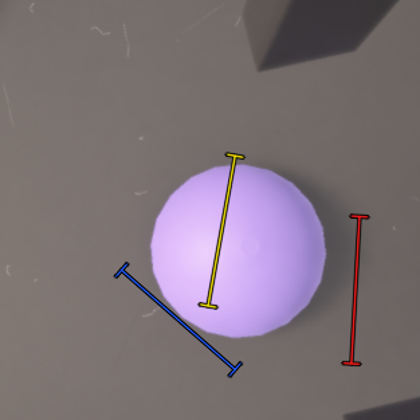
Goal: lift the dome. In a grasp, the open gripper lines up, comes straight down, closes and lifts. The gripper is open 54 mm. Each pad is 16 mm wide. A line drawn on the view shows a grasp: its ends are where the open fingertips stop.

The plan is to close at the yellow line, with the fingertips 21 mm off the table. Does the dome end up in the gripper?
No.
